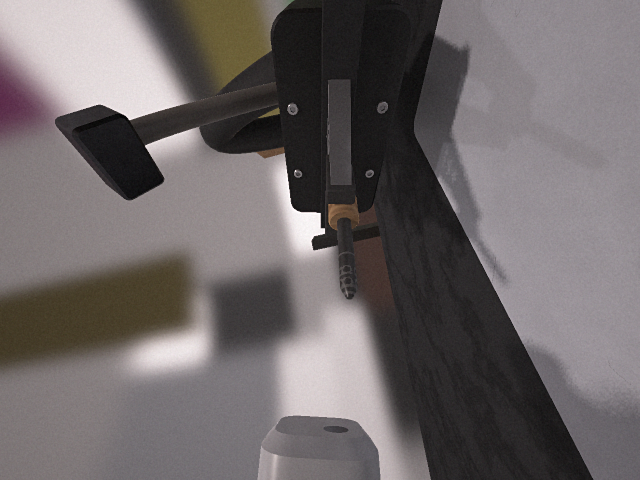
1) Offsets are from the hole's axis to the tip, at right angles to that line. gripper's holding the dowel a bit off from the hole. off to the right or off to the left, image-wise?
to the right
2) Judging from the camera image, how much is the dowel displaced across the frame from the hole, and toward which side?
4.1 mm toward the right
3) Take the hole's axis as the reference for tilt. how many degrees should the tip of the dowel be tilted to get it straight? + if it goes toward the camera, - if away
-12.4°
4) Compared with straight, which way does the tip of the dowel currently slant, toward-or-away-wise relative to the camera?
Toward the camera
